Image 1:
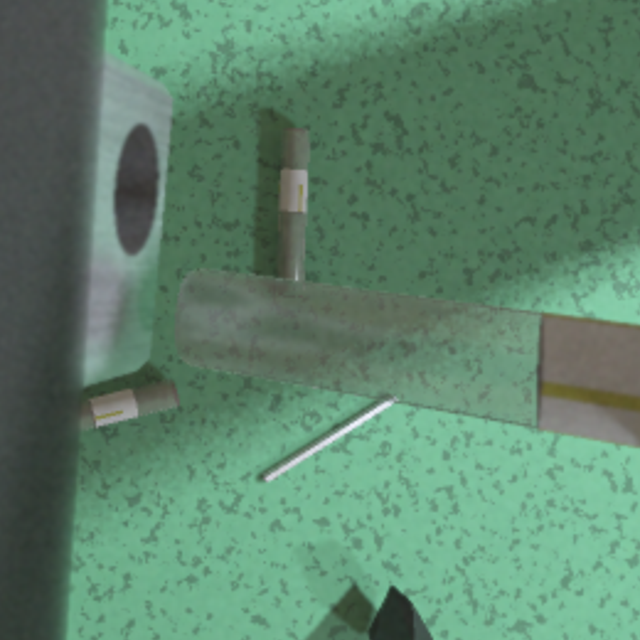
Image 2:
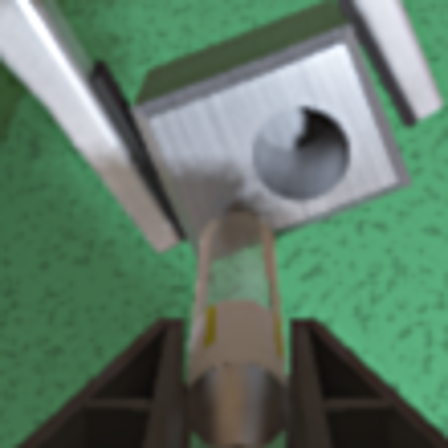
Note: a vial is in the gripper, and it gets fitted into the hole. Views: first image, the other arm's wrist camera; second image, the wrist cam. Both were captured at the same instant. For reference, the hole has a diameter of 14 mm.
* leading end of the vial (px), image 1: (187, 315)
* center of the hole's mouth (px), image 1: (137, 189)
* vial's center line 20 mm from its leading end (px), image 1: (387, 346)
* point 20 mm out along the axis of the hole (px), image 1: (339, 208)
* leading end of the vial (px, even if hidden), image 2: (237, 244)
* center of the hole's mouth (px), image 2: (301, 154)
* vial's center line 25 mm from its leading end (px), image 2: (237, 313)
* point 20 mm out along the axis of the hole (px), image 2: (310, 196)
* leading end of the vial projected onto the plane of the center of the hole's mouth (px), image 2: (237, 234)
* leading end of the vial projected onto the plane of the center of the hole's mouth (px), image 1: (150, 309)
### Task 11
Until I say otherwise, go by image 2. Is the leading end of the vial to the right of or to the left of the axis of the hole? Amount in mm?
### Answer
10 mm left
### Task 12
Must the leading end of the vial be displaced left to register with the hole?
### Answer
no
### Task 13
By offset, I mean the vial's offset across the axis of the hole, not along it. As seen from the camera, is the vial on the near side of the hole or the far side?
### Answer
far
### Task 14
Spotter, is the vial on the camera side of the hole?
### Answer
No
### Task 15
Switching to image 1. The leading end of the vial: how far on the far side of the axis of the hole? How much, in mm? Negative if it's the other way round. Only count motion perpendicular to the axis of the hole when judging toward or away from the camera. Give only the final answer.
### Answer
8
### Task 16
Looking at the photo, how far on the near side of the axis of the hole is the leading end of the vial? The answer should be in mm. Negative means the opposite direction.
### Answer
-8
